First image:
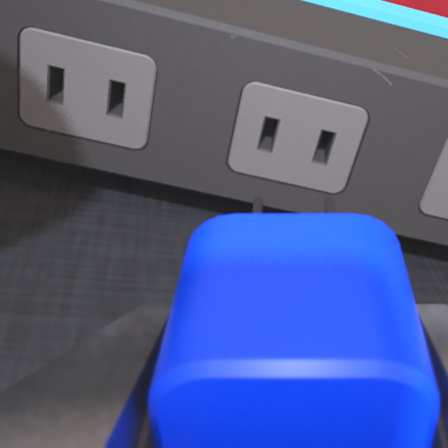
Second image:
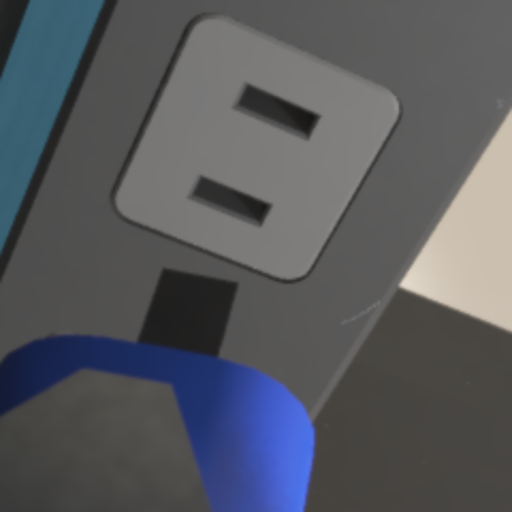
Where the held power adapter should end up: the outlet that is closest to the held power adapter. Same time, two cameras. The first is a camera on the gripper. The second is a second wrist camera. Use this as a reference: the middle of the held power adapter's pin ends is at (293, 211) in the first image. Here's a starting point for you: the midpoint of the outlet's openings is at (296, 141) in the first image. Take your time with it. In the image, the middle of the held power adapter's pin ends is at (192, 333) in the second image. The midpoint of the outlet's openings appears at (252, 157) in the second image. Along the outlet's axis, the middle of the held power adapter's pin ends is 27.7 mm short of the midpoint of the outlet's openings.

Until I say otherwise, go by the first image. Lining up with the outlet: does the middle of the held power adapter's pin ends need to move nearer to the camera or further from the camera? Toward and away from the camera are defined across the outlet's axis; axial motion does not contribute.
Nearer
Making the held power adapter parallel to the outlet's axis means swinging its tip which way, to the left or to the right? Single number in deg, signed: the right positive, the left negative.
+1
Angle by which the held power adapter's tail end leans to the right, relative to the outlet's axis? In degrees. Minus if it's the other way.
+1
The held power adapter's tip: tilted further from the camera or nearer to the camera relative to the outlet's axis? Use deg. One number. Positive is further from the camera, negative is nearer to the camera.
-1
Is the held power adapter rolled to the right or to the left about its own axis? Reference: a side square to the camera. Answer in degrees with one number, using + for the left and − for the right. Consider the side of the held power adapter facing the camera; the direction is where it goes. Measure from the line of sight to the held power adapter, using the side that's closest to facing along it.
0
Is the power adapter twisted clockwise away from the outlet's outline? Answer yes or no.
No
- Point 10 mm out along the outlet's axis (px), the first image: (295, 162)
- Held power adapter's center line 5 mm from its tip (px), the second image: (179, 374)
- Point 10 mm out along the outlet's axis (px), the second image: (236, 215)
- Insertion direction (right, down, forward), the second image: [-0.02, -0.58, 0.81]
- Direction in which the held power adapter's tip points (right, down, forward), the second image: [-0.01, -0.59, 0.81]
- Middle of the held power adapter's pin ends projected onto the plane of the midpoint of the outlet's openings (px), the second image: (243, 154)
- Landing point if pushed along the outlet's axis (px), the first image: (295, 145)
